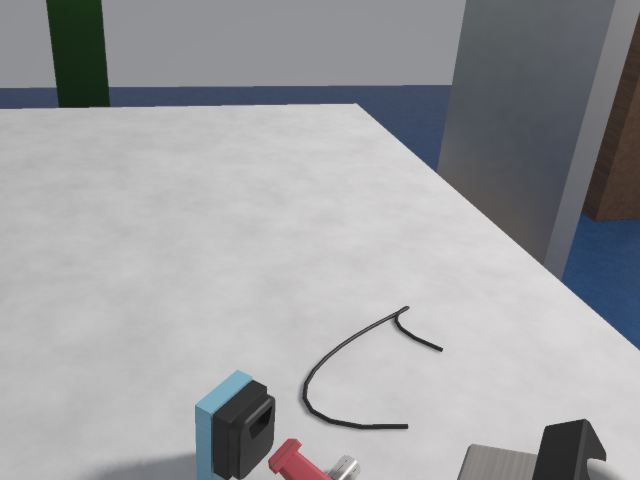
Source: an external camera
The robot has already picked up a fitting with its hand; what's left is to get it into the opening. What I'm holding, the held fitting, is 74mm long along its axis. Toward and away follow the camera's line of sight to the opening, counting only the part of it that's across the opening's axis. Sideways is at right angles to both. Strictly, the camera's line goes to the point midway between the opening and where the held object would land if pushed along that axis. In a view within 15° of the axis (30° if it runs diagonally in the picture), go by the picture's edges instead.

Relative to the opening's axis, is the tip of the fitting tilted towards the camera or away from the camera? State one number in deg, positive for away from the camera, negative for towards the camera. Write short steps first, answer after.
If it were straight, the fitting would be seen about 68° from end-on
It's seen about 86° from end-on
Its back end leans 86 - 68 = 18° away from the camera, so its tip points towards the camera
=> -18

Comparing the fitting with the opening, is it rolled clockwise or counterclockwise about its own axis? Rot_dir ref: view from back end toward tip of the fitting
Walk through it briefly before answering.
Across its tip, its midline runs from [267, 461] to [287, 440]
Matched to the opening, that would run from [268, 459] to [285, 442]
So it's rolled about 21° counterclockwise
=> counterclockwise

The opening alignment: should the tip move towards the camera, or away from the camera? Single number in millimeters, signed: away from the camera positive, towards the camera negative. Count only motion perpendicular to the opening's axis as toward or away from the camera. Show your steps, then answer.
Tip at [277, 450], opening at [260, 424]
Gap along the axis ≈ 21.6 mm
Pushed straight in, it lands at [249, 435]
Its miss has a component of 4.6 px towards the camera
Scale that way ≈ 0.64 px/mm
Offset = 4.6 / 0.64 = 7.2 mm
=> 7.2

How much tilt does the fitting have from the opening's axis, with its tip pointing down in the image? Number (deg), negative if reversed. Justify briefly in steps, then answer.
Tip at [277, 450]
20 mm back along its center line: [300, 473]
If it were straight, that would be at [304, 465]
The difference has a component of 9.3 px down in the image
At about 1.72 px/mm, that's 9.3 / 1.72 = 5.4 mm
Its back end leans asin(5.4 / 20) = 16° that way, so its tip points up in the image
=> -16

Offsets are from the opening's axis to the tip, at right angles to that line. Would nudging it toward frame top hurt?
No
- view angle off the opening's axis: 66°
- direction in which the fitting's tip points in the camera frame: [-0.74, -0.64, 0.23]
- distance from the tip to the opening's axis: 11.9 mm
